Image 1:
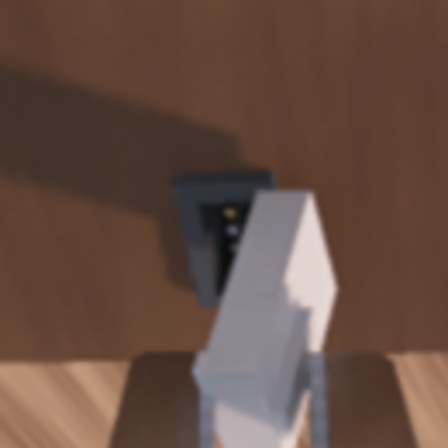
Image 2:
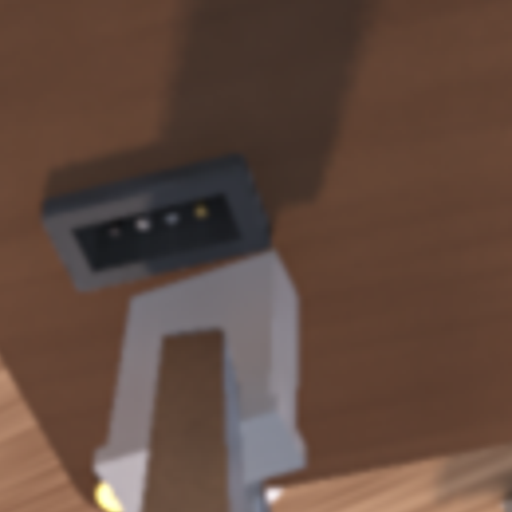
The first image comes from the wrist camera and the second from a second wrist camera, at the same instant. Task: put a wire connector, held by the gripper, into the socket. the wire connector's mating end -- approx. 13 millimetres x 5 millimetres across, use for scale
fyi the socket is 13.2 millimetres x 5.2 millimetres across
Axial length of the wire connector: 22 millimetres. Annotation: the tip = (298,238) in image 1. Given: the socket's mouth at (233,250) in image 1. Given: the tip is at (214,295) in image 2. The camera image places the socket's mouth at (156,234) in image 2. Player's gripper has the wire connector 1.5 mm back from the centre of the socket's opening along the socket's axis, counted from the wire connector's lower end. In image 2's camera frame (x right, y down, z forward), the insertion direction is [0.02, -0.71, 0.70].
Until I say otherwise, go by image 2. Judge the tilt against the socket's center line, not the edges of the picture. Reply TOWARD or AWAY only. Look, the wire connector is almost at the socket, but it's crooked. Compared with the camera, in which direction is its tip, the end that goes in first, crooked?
AWAY

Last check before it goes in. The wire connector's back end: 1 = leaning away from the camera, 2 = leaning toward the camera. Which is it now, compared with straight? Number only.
2

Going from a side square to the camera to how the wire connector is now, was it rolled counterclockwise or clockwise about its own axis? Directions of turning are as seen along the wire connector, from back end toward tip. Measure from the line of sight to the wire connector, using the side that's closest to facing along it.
Counterclockwise

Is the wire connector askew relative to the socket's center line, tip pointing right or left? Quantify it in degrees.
Right, 2.7 degrees

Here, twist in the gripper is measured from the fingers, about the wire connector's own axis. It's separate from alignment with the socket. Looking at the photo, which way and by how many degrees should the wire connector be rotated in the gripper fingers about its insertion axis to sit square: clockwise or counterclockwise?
clockwise, 13.3°

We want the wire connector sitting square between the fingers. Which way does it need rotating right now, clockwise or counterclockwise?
It needs rotating clockwise, by 13.3°.

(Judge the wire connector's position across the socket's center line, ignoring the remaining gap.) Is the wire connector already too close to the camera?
No

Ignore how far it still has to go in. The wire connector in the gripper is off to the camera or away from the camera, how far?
Away from the camera, 5.3 mm.

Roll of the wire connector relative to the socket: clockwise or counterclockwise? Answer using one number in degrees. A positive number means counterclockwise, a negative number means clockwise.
6.3

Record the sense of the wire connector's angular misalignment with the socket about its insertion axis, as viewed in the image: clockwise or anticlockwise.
anticlockwise
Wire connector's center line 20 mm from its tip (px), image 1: (250,406)
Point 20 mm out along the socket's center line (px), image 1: (218,416)
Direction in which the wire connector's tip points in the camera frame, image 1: [0.23, -0.75, 0.62]
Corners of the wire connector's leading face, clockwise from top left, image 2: (131,295), (275,248), (297,295), (156,340)
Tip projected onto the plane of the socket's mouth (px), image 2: (214,283)
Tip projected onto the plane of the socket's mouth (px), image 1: (299,227)

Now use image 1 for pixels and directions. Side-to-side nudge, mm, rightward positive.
-6.1 mm

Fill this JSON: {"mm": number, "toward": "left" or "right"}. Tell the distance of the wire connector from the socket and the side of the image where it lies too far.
{"mm": 6.1, "toward": "right"}
